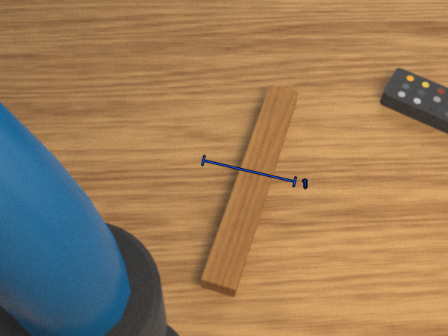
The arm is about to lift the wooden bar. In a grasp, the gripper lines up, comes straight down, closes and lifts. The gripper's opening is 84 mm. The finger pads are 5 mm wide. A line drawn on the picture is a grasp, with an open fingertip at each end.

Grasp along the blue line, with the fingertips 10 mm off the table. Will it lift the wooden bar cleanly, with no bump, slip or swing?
Yes.
